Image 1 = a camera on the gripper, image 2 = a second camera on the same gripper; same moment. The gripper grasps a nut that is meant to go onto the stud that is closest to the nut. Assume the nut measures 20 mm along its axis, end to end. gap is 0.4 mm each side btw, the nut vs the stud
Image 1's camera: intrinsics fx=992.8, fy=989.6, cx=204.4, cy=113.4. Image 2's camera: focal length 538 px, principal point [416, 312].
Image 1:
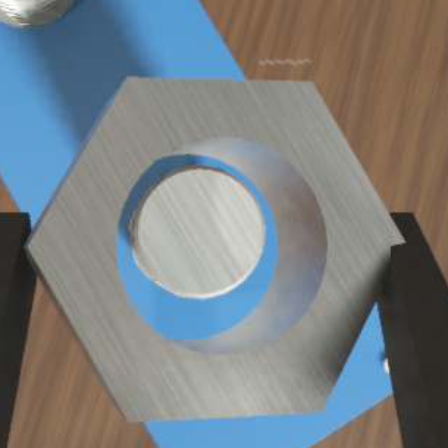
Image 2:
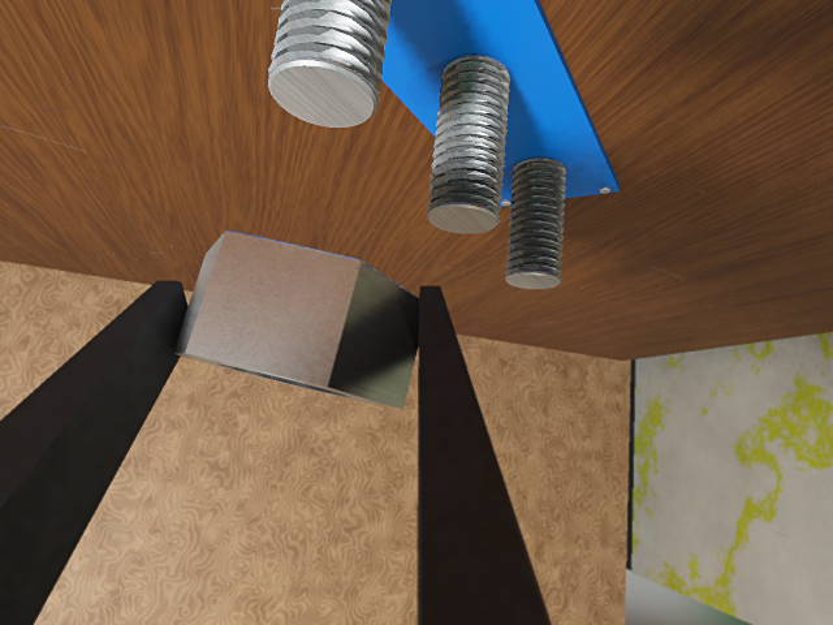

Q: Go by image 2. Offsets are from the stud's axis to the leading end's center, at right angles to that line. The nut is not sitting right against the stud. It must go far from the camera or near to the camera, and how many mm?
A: Far from the camera, by 3.8 mm.

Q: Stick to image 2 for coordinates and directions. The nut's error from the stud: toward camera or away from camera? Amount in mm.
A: Toward camera, 3.8 mm.

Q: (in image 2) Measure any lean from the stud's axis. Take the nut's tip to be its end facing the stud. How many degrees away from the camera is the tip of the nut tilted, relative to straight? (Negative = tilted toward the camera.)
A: -2°

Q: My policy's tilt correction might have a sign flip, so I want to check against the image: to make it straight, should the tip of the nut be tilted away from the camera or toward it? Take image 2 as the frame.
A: The tip should be tilted away from the camera.

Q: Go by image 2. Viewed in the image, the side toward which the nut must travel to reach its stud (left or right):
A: Left

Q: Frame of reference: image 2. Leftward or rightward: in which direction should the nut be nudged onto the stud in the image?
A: Leftward

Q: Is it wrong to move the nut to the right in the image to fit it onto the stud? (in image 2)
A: Yes

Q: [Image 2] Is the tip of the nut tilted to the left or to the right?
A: The tip is tilted to the right.
